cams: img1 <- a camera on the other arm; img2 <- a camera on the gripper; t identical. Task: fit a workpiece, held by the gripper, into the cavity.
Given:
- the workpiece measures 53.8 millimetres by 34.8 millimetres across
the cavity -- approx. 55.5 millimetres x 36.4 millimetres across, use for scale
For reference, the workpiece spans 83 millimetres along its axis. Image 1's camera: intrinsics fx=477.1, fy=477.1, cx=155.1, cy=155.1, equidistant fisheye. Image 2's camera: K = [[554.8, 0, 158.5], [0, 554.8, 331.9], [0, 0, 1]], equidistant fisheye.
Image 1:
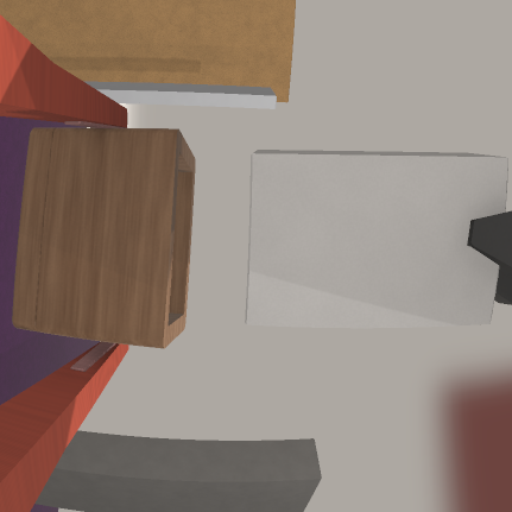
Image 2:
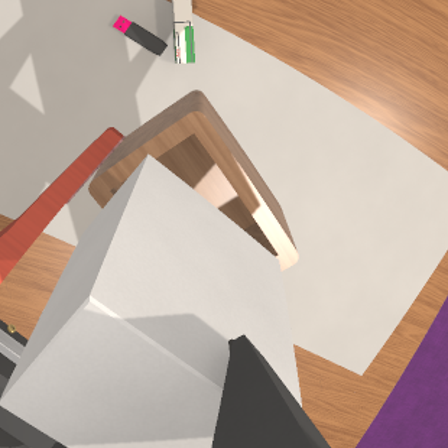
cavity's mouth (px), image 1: (182, 240)
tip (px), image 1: (251, 231)
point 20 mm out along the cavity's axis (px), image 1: (239, 243)
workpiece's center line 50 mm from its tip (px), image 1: (396, 233)
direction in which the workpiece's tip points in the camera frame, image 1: [-0.97, -0.01, 0.25]
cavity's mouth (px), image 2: (196, 222)
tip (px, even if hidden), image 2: (181, 245)
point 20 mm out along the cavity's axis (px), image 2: (196, 245)
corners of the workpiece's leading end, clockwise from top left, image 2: (149, 155), (276, 259), (208, 322), (85, 232)
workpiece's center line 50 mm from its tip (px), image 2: (166, 334)
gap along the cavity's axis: 23.9 mm
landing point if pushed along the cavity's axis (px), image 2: (183, 217)
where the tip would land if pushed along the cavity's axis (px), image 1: (181, 228)
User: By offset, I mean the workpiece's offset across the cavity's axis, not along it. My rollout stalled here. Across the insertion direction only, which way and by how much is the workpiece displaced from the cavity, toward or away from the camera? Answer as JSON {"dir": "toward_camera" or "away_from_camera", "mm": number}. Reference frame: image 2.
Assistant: {"dir": "toward_camera", "mm": 1.7}
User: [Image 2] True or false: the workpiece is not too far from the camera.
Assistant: True
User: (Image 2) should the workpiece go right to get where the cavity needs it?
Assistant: yes
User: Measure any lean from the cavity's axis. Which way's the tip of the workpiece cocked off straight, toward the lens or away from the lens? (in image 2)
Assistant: Toward
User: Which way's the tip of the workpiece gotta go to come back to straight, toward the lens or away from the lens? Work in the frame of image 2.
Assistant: Away
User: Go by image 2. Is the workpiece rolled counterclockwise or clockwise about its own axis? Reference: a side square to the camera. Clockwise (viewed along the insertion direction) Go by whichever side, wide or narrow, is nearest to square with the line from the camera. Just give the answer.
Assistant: clockwise
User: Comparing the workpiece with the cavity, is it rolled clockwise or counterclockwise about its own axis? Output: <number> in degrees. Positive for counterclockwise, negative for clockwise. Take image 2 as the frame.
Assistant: 15.2
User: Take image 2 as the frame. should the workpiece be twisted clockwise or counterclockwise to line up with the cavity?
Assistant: clockwise
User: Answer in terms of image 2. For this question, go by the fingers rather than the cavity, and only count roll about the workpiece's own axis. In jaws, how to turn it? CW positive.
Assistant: +15.2°
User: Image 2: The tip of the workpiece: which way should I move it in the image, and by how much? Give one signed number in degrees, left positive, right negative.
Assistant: 2.2°
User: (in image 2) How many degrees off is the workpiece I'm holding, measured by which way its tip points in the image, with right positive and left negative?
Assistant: 2.2°
